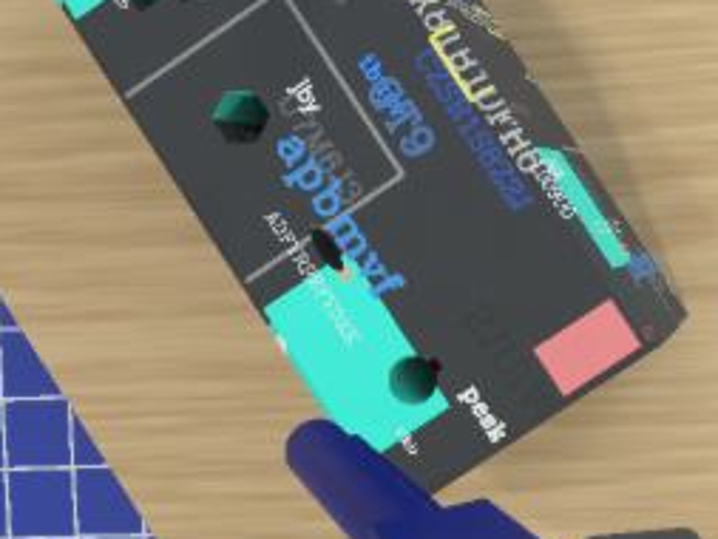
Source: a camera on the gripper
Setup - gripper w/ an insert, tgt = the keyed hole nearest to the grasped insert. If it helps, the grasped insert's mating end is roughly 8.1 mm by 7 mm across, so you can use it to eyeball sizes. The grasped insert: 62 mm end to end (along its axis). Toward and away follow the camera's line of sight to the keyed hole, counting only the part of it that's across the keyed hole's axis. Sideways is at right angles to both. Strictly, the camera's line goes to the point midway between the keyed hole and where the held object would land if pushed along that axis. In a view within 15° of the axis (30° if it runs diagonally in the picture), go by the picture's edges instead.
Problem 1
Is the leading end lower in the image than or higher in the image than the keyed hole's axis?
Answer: lower
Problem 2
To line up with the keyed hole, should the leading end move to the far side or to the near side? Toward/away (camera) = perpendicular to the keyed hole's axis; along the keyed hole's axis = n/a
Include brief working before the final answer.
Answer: Leading end at (316, 449), keyed hole at (412, 380)
Gap along the axis ≈ 40.0 mm
Pushed straight in, it lands at (426, 392)
Its miss has a component of 7.3 px to the near side
Scale that way ≈ 6.73 px/mm
Offset = 7.3 / 6.73 = 1.1 mm
So: far side
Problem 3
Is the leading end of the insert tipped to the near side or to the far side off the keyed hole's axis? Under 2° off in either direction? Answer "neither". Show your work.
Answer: Leading end at (316, 449)
30 mm back along its center line: (388, 522)
If it were straight, that would be at (182, 518)
The difference has a component of 155.6 px to the near side
At about 10.68 px/mm, that's 155.6 / 10.68 = 14.6 mm
Its rear end leans asin(14.6 / 30) = 29° that way, so its leading end points to the far side
So: far side
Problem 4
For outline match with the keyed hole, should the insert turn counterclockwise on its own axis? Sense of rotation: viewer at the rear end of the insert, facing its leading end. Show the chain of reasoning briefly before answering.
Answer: Across its leading end, its midline runs from (279, 456) to (352, 442)
Matched to the keyed hole, that would run from (285, 472) to (346, 426)
So it's rolled about 28° clockwise
So: yes
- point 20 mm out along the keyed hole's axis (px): (362, 403)
